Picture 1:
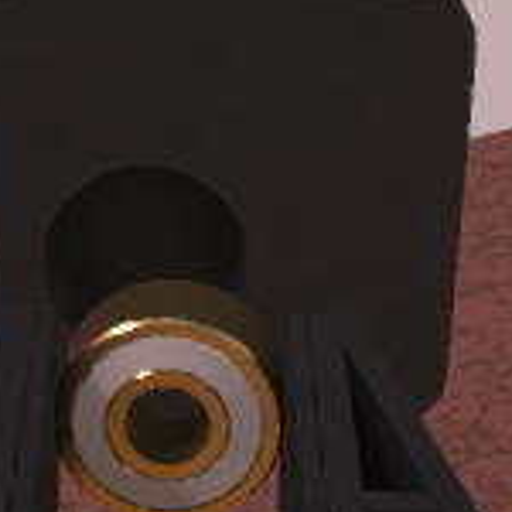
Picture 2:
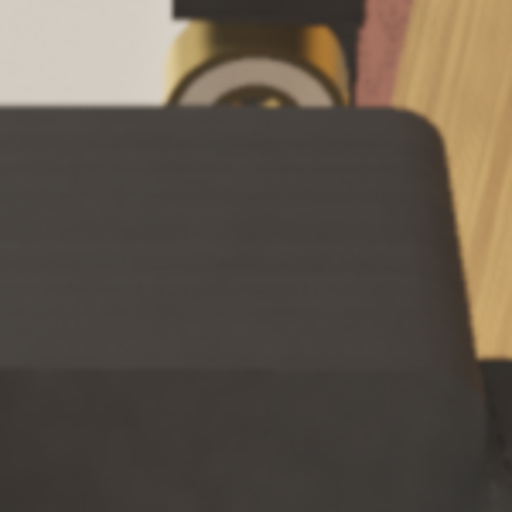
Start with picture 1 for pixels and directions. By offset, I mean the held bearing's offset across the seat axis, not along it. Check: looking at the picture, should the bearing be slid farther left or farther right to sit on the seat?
Farther left
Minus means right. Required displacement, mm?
2.5 mm
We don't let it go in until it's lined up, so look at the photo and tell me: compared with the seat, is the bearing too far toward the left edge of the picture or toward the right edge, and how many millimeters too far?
Toward the right edge, 2.5 mm
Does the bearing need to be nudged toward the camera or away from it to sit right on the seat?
Toward it
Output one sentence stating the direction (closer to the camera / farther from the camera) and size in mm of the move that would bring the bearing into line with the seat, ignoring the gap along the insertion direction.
Move it 0.7 mm closer to the camera.
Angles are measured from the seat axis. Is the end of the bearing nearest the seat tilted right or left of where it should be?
right
